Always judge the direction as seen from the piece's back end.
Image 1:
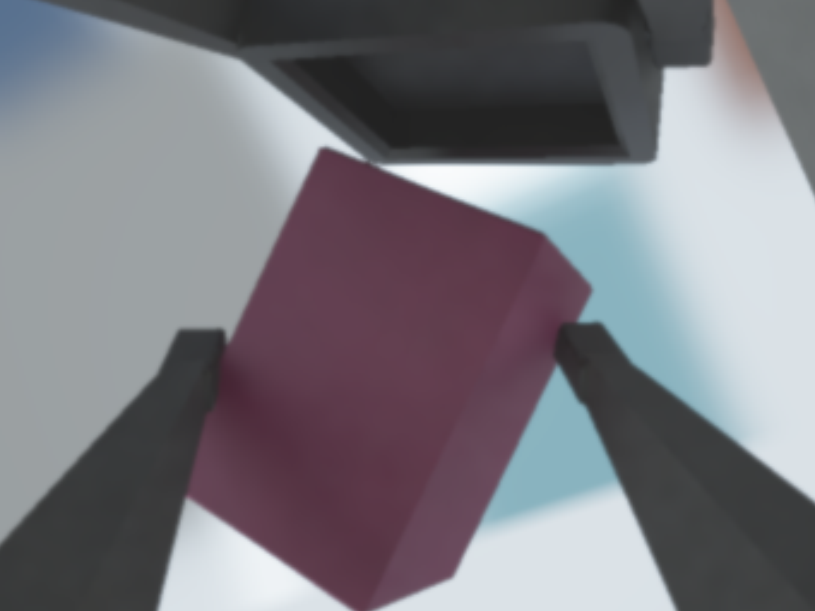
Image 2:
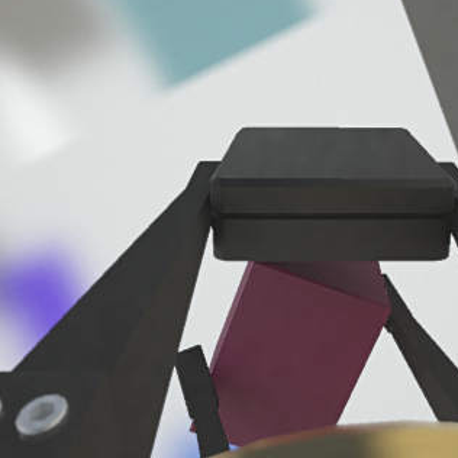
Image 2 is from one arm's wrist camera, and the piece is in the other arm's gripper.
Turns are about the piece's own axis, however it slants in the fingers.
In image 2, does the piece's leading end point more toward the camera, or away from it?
Toward
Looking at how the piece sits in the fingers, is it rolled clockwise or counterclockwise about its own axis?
Counterclockwise
